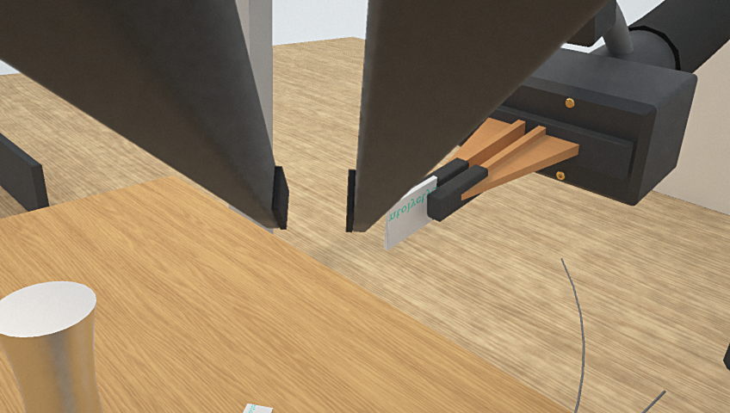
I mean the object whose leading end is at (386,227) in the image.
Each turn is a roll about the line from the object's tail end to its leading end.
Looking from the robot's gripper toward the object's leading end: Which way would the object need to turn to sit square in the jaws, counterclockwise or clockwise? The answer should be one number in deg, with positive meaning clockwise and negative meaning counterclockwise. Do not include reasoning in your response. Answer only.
+6
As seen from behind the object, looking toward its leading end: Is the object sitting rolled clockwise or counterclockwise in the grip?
Counterclockwise
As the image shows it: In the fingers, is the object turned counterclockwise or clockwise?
Clockwise
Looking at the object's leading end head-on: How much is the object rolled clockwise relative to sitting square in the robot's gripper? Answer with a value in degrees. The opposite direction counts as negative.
+6
